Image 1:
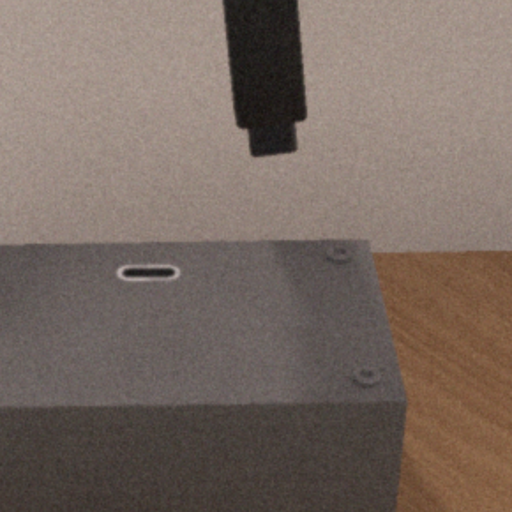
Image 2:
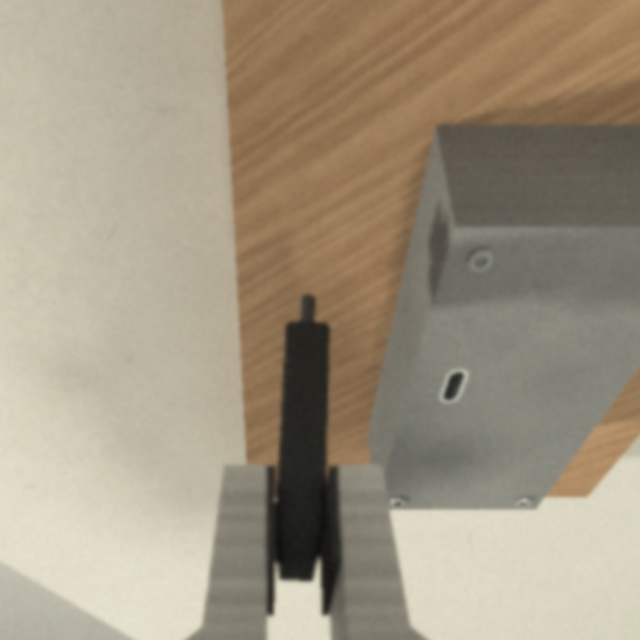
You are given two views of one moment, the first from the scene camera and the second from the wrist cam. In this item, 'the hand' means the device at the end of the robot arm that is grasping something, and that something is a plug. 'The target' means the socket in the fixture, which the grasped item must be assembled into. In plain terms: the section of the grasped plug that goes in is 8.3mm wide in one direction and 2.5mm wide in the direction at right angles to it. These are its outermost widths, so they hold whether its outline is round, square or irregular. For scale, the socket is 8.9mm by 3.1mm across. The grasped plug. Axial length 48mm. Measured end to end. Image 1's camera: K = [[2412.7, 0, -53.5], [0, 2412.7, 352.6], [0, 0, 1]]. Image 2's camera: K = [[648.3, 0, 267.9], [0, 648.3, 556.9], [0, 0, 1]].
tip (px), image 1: (273, 152)
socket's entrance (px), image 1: (148, 272)
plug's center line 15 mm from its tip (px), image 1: (266, 74)
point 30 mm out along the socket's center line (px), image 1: (153, 112)
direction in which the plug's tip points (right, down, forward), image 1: [0.15, 0.83, 0.53]
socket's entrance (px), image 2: (453, 386)
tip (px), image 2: (307, 309)
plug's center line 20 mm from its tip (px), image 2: (303, 409)
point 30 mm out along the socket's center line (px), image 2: (473, 510)
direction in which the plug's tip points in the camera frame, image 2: [0.05, -0.94, 0.33]
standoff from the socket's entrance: 0.33 cm
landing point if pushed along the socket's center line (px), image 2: (307, 296)
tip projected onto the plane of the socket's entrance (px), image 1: (272, 168)
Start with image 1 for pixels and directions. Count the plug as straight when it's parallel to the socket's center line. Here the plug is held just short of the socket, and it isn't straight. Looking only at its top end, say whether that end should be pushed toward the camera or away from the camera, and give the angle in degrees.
Toward the camera, 2.2°
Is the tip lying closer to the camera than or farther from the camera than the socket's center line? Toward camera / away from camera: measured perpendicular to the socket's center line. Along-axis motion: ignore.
farther
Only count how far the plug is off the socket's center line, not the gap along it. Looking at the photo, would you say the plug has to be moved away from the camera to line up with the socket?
No
